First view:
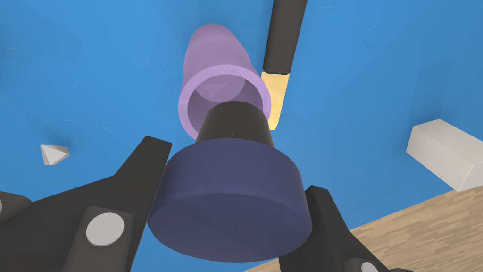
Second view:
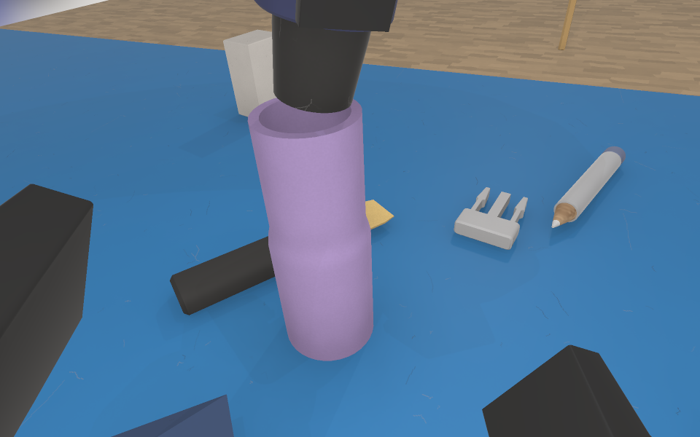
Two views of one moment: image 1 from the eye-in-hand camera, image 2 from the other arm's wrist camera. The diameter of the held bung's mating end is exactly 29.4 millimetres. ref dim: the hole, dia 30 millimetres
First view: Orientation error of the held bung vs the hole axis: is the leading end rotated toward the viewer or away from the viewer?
toward
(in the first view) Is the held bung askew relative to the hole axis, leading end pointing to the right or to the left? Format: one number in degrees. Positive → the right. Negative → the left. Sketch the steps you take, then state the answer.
Leading end at [235, 128]
30 mm back along its center line: [231, 194]
If it were straight, that would be at [249, 184]
The difference has a component of 19.9 px to the left
At about 3.46 px/mm, that's 19.9 / 3.46 = 5.8 mm
Its rear end leans asin(5.8 / 30) = 11° that way, so its leading end points to the right
Answer: 11
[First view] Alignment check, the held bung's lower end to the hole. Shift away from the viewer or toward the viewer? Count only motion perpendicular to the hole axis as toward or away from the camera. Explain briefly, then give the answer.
The first view: leading end at [235, 128], hole at [226, 111]
The second view: leading end at [313, 94], hole at [305, 112]
Let g be the gap along the axis, d the offset away from the first view's camera, and s the offset to the right in the first view
s ≈ 2.3 mm
In the first view it looks 7.3 mm out along the axis: 0.47 g + 0.88 d - 0.03 s = 7.3
In the second view it looks 5.6 mm out along the axis: 0.92 g + 0.25 d + 0.29 s = 5.6
Solving: g = 3.6 mm, d = 6.4 mm
Answer: toward
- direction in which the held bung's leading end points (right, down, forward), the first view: [0.03, -0.67, 0.75]
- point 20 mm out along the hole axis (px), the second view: [297, 49]
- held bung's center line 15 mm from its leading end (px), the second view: [318, 48]
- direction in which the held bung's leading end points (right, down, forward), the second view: [-0.17, 0.76, 0.63]
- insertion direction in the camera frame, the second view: [0.05, 0.80, 0.60]
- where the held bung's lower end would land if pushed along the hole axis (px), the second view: [314, 104]
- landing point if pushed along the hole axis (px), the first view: [234, 123]
